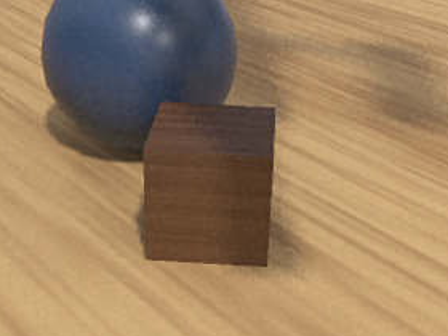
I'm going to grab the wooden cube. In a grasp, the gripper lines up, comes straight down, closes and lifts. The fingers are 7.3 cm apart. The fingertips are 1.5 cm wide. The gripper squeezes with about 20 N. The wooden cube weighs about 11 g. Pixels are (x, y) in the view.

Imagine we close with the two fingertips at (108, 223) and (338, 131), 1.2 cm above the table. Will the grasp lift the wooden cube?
Yes.
